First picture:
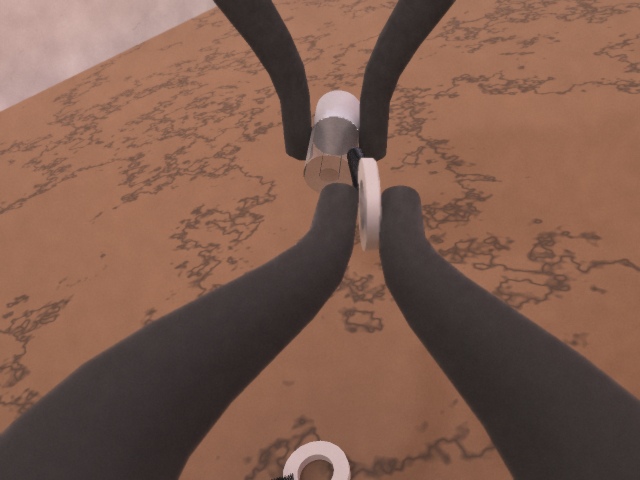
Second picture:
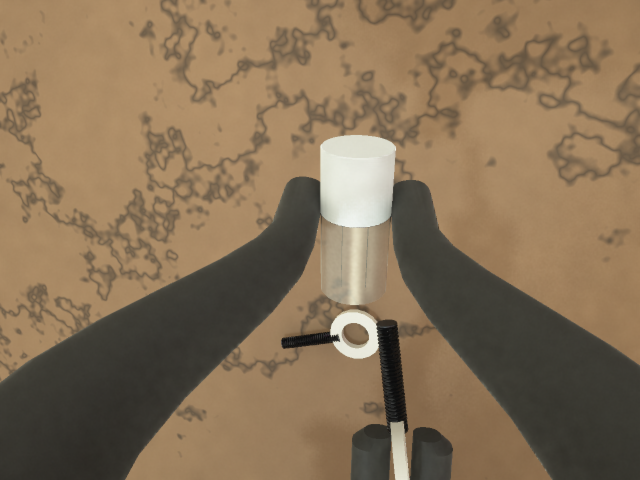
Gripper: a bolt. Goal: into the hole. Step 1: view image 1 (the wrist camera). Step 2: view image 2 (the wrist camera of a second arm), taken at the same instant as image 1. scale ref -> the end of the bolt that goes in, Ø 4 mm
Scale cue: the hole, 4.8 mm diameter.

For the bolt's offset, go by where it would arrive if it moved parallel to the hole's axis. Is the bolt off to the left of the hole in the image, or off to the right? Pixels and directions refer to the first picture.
It's off to the right.

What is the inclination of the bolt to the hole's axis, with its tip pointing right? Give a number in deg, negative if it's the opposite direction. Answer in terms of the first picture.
-6.5

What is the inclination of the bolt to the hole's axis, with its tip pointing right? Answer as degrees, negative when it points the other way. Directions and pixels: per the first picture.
-6.5

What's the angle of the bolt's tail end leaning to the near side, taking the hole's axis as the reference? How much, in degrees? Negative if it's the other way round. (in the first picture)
19.4

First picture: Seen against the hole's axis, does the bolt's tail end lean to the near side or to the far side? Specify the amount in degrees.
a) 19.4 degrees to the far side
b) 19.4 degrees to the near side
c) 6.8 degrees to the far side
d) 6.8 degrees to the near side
b

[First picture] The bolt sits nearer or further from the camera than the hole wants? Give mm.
Nearer, 9.0 mm.

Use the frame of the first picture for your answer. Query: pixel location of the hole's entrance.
[329, 176]

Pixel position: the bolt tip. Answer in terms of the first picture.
[355, 155]

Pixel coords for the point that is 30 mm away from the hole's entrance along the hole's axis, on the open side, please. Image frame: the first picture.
[314, 272]

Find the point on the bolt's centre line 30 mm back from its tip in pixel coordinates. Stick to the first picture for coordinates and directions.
[370, 213]

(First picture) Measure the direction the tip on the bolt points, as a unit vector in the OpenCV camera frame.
[-0.03, -0.48, 0.88]

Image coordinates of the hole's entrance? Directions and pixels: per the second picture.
[353, 285]

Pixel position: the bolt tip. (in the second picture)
[386, 322]

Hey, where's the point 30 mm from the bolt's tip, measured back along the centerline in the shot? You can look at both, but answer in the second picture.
[402, 474]

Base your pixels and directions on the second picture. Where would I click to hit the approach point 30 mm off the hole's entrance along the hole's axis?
[349, 399]

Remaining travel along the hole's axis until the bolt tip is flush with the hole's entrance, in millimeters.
2.1 mm

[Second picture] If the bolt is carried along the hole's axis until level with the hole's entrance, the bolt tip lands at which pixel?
[387, 313]

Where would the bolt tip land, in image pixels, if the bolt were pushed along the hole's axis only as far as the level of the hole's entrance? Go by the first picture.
[355, 149]
